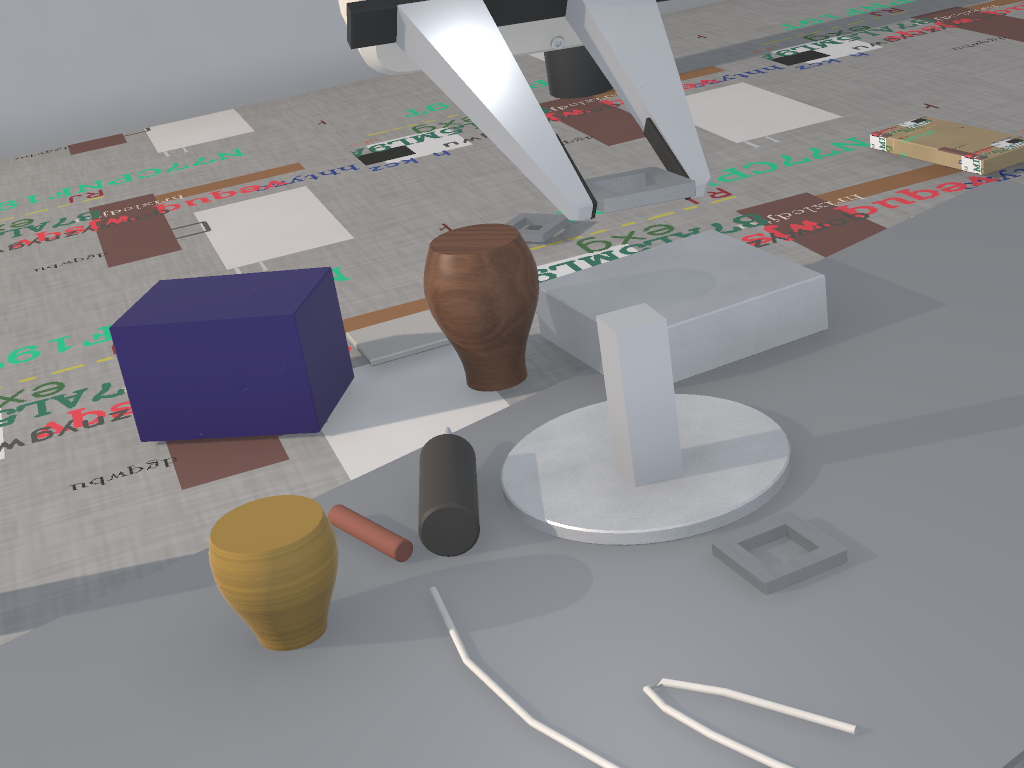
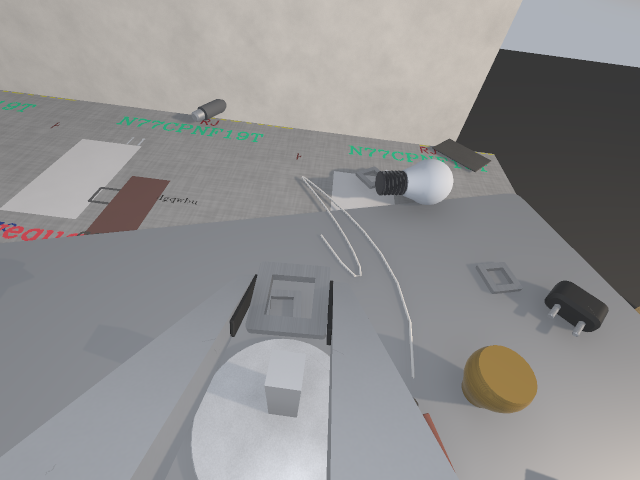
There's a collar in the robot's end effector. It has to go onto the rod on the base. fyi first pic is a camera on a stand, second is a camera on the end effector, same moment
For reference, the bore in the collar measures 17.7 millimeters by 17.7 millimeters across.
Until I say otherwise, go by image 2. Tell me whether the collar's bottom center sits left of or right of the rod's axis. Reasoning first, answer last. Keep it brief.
Bottom at (291, 300), rod at (286, 369)
Gap along the axis ≈ 43.5 mm
Pushed straight on, it lands at (289, 344)
Its miss has a component of 2.4 px right
Scale that way ≈ 2.03 px/mm
Offset = 2.4 / 2.03 = 1.2 mm
Final answer: Right
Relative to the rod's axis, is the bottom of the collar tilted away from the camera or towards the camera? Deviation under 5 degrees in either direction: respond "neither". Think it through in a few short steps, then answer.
If it were straight, the collar would be seen about 30° from end-on
It's seen about 27° from end-on
Its upper end leans 30 - 27 = 3° towards the camera, so its bottom points away from the camera
Final answer: neither
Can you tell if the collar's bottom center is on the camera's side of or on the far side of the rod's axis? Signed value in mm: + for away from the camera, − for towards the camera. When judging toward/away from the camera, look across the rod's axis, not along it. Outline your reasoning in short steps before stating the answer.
Image 2: bottom at (291, 300), rod at (286, 369)
Image 1: bottom at (631, 196), rod at (630, 317)
Let g be the gap along the axis, d the offset away from image 2's camera, and s the offset to the right in image 2
s ≈ 1.2 mm
In image 2 it looks 25.3 mm out along the axis: 0.32 g + 0.95 d - 0.01 s = 25.3
In image 1 it looks 36.0 mm out along the axis: 0.93 g - 0.33 d - 0.18 s = 36.0
Solving: g = 43.2 mm, d = 12.1 mm
Final answer: 12.1
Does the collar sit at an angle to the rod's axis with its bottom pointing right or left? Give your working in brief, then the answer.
Bottom at (291, 300)
10 mm back along its center line: (290, 288)
If it were straight, that would be at (291, 286)
The difference has a component of 1.7 px left
At about 2.67 px/mm, that's 1.7 / 2.67 = 0.6 mm
Its upper end leans asin(0.6 / 10) = 3° that way, so its bottom points right
Final answer: Right
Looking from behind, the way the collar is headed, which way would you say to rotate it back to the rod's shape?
Clockwise.
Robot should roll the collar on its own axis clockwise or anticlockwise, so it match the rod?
clockwise
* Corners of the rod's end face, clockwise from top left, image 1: (595, 315), (644, 302), (666, 319), (616, 332)
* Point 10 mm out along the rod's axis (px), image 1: (627, 288)
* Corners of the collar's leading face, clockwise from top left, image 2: (262, 266), (330, 272), (325, 340), (246, 333)
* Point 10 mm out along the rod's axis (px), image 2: (286, 361)
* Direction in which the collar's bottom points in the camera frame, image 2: [-0.03, 0.62, 0.78]
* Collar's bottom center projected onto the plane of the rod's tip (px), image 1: (647, 329)
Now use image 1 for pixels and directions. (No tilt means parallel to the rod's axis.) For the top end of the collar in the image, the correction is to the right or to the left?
left
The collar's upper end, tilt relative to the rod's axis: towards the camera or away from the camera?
Away
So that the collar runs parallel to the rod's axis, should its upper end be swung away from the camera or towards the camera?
Towards
